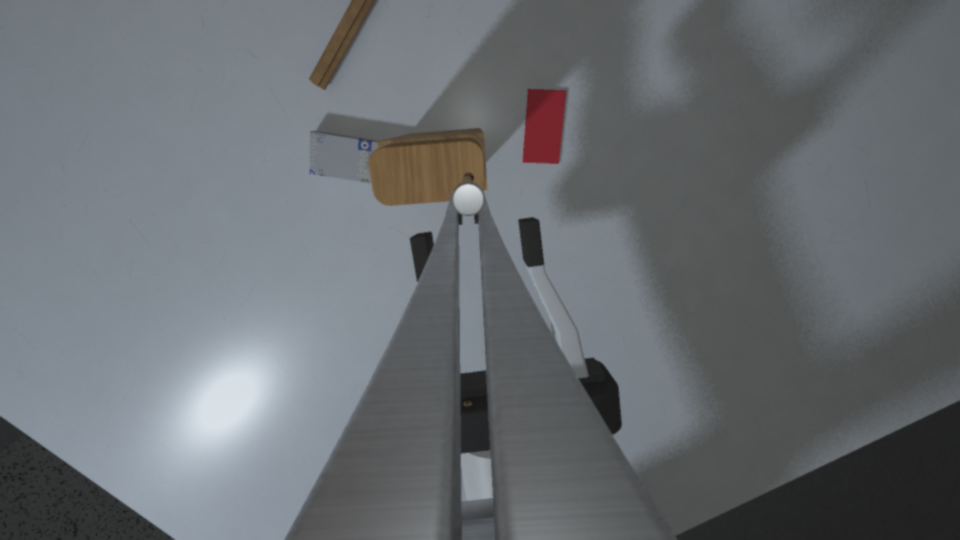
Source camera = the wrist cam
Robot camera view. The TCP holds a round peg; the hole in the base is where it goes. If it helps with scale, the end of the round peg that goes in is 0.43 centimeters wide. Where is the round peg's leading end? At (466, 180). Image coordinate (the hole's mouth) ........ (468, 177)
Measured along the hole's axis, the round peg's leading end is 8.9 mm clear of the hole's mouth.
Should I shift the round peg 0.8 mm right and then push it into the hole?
No. Tilt the round peg's tail end 3 degrees toward the bottom of the picture, pivoting on its leading end. Then make that move, and push it straight in.

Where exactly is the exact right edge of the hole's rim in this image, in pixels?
(474, 177)

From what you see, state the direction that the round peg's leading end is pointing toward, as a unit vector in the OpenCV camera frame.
[-0.03, -0.30, 0.95]

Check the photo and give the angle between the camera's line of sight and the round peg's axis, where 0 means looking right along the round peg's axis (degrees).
5

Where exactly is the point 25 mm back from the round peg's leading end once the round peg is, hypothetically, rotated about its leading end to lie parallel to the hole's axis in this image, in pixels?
(465, 190)

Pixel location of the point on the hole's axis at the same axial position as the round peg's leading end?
(468, 180)

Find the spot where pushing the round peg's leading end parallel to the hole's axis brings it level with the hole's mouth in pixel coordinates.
(466, 178)

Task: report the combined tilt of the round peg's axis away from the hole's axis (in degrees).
3
